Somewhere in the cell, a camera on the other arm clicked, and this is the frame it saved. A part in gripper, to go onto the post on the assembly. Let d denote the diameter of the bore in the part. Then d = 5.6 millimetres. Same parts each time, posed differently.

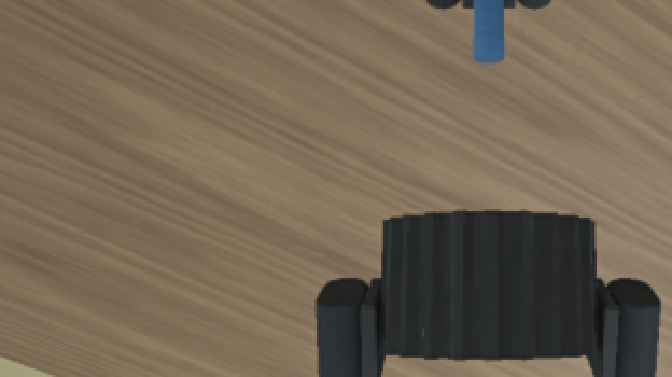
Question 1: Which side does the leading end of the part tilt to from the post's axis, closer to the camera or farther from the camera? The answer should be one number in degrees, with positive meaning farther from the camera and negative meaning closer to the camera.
0

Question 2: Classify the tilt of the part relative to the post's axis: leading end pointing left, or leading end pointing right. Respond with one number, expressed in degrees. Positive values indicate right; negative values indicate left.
0

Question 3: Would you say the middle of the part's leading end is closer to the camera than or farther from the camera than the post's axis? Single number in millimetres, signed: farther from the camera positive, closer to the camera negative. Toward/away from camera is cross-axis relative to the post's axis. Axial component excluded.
0.0
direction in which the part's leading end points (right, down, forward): [0.00, -0.98, 0.19]
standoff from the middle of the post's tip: 27.9 mm

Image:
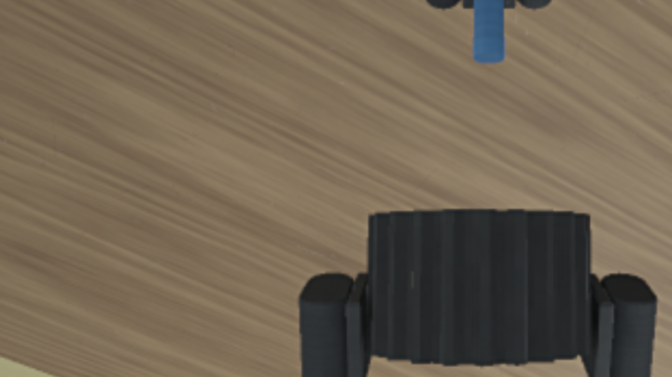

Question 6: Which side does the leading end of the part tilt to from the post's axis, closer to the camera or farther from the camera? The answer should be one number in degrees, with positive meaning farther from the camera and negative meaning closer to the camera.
-4

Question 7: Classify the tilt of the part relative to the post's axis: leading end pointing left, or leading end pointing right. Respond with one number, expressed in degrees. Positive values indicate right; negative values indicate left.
0

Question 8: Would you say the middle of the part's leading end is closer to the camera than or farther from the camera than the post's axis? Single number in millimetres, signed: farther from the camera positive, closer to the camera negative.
-4.7
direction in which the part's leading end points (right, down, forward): [0.00, -0.99, 0.12]
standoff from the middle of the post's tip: 27.2 mm

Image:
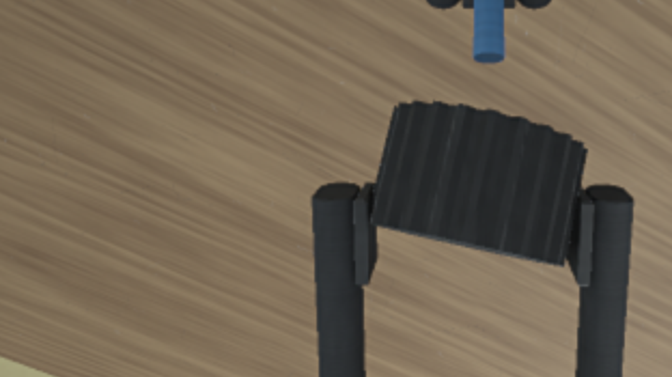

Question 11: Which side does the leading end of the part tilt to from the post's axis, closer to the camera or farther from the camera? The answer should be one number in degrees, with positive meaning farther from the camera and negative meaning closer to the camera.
-3

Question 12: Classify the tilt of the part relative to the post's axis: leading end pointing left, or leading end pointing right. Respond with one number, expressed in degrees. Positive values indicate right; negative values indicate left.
12

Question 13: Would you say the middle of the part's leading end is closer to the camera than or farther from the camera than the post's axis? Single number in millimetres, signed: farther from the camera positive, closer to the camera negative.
4.2
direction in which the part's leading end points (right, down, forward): [0.21, -0.97, 0.14]
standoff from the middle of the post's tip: 11.7 mm

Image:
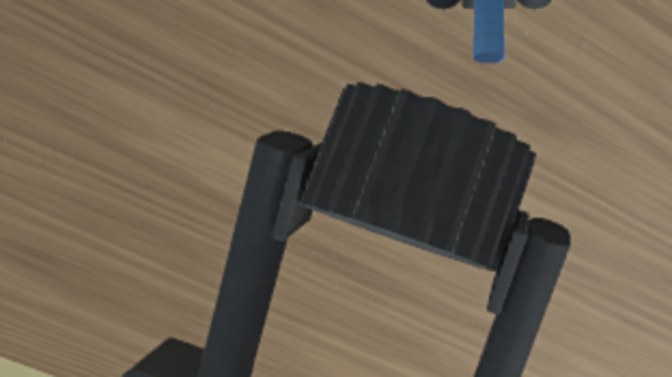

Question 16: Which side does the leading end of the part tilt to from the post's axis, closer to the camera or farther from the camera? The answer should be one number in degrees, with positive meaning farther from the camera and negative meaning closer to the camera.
-1

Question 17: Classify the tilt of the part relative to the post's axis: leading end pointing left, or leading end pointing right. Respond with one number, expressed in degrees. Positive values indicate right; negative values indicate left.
19

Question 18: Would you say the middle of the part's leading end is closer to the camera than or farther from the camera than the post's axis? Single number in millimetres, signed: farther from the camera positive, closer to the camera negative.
1.3
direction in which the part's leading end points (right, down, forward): [0.32, -0.93, 0.17]
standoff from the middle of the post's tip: 11.5 mm
